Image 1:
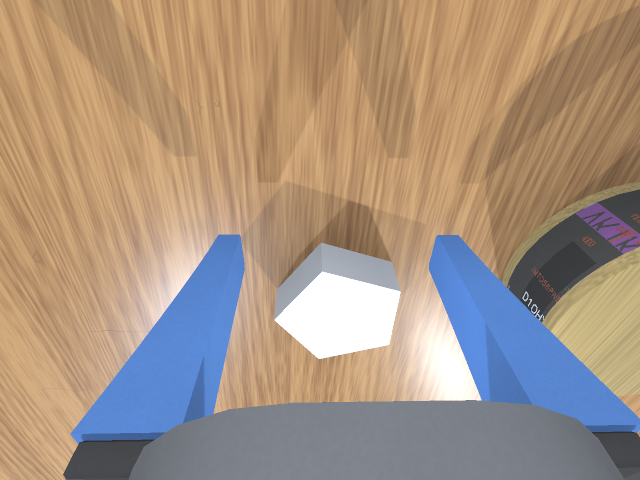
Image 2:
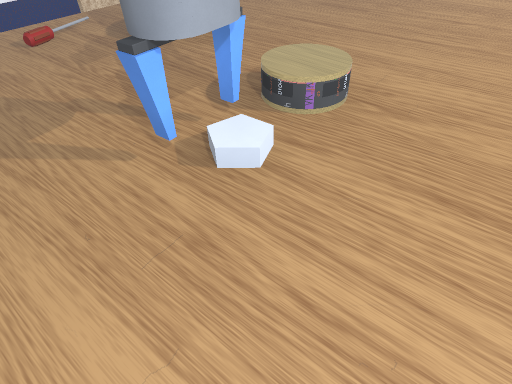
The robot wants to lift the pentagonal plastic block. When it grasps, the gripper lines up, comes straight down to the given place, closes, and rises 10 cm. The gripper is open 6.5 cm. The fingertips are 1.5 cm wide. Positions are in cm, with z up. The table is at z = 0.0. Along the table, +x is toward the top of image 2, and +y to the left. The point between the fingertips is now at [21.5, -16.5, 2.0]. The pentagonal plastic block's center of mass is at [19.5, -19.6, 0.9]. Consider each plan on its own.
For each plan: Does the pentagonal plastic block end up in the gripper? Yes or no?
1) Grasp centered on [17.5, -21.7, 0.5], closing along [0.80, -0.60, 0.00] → No
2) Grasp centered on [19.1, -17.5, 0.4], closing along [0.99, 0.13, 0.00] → Yes
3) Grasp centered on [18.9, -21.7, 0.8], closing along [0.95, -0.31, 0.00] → Yes
